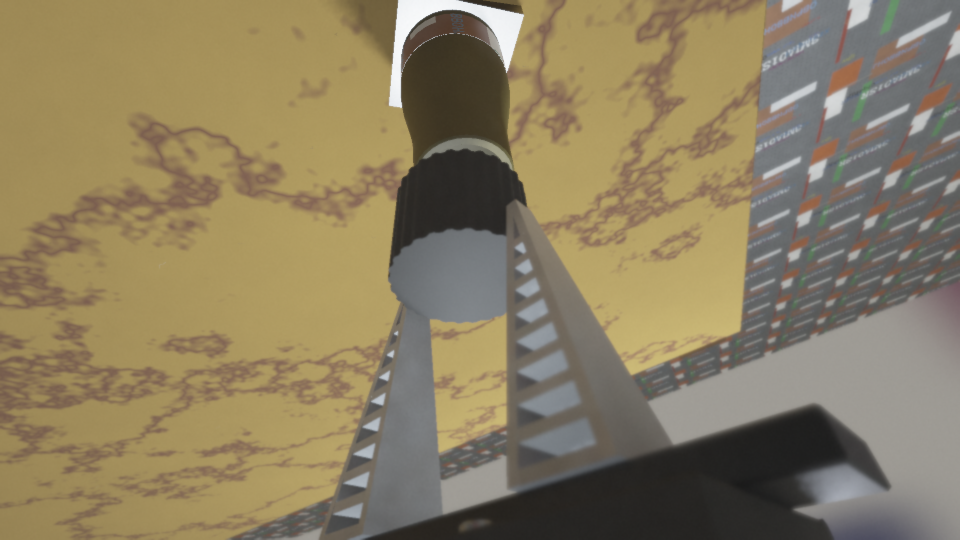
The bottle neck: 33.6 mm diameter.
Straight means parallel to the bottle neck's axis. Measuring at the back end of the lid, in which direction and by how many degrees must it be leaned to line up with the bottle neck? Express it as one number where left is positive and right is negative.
-3°
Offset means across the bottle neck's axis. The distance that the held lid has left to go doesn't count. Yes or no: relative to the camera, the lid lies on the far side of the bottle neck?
No
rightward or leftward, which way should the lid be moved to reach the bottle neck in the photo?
rightward
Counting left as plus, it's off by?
1.8 mm
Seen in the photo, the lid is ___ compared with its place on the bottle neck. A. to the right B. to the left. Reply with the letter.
B
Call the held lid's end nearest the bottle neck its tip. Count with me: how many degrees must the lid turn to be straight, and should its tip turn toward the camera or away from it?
3 degrees, toward the camera.
